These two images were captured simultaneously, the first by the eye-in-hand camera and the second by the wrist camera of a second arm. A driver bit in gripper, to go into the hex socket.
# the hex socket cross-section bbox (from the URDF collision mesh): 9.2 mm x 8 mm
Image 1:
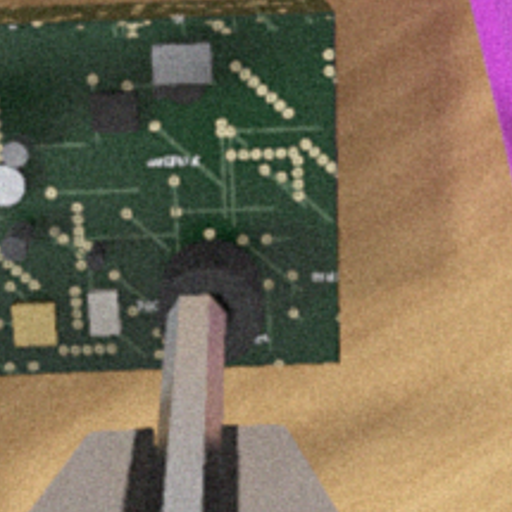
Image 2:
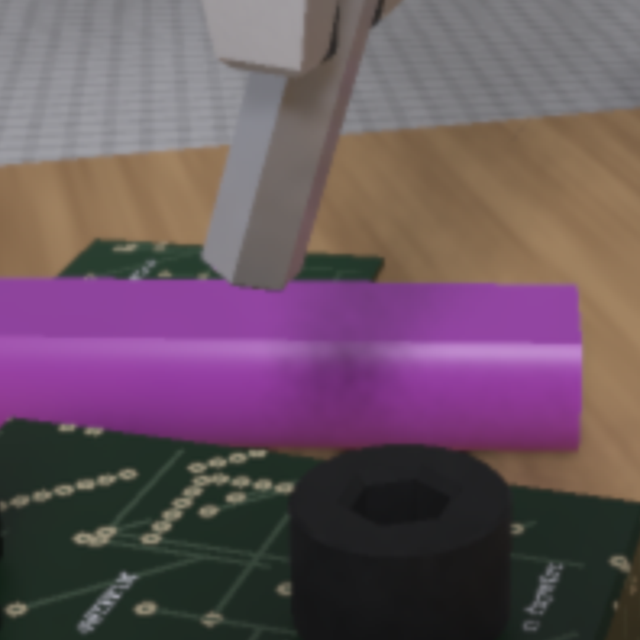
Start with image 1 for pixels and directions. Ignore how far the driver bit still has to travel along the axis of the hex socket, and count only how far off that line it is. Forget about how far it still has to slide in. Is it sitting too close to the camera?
Yes
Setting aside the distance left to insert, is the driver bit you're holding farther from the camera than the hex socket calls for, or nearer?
Nearer
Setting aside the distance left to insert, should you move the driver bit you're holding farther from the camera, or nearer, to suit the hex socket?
Farther
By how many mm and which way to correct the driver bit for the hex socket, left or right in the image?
2.3 mm right
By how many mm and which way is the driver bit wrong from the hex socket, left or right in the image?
2.3 mm left
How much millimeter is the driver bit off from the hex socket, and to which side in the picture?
2.3 mm to the left
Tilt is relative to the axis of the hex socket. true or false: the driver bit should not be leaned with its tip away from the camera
false
